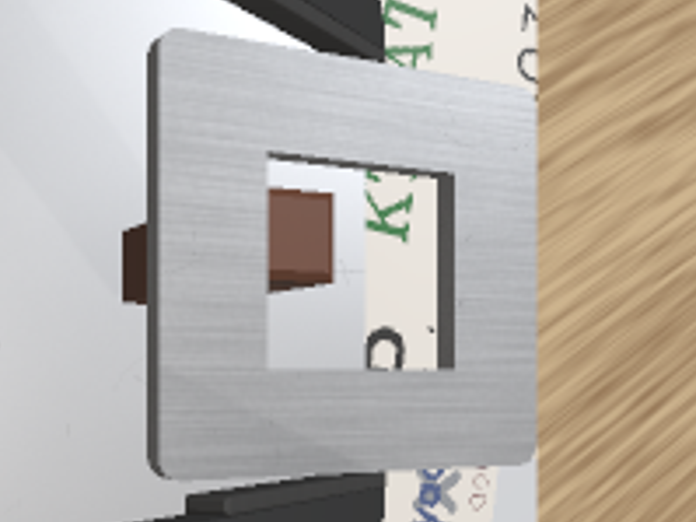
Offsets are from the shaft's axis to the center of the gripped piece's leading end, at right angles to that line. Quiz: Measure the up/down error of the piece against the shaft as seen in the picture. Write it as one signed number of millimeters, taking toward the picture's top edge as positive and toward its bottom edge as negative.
-5.4 mm
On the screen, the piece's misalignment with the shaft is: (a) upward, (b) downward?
(b) downward
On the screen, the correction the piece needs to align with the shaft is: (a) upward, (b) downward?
(a) upward
